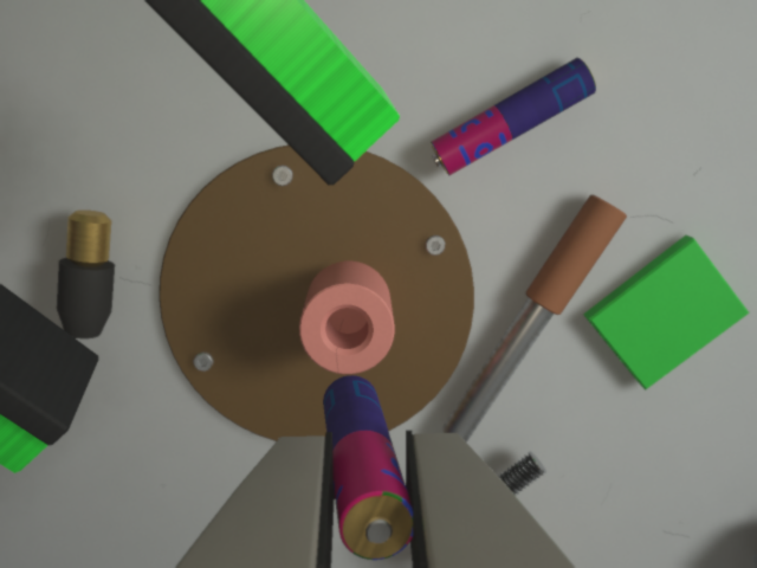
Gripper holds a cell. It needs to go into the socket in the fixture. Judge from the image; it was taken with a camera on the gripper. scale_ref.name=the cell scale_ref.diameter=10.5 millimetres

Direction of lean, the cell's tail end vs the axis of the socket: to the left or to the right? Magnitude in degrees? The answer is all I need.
6° right

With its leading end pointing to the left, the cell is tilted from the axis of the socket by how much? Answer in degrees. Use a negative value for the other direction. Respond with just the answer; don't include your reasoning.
6

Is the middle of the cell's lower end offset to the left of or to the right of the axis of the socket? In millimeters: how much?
1 mm right

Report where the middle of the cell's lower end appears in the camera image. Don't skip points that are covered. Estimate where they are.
(350, 400)

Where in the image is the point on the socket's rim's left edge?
(325, 329)

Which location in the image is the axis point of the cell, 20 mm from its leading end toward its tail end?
(360, 447)

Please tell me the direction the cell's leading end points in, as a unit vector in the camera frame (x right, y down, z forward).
[-0.11, -0.25, 0.96]

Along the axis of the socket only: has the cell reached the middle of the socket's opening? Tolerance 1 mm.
no

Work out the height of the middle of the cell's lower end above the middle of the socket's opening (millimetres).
45

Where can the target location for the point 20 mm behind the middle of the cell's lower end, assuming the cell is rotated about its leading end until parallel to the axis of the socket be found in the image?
(348, 447)

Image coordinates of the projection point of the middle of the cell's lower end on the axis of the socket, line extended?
(342, 400)

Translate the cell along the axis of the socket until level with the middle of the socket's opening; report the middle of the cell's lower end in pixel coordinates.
(352, 330)
